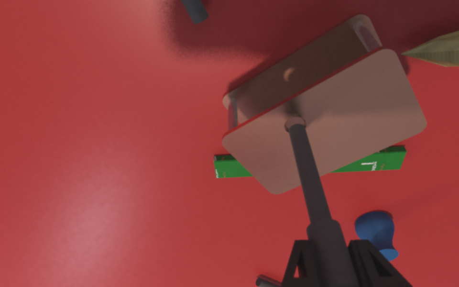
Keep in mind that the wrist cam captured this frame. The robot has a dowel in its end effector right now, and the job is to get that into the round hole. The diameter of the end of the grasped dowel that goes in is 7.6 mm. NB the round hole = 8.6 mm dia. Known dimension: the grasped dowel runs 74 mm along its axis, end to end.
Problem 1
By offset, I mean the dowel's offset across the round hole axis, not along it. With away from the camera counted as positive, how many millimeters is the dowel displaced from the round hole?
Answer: 1.9 mm
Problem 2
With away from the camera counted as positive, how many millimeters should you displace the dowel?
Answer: -1.9 mm
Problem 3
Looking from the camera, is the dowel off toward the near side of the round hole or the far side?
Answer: Far side
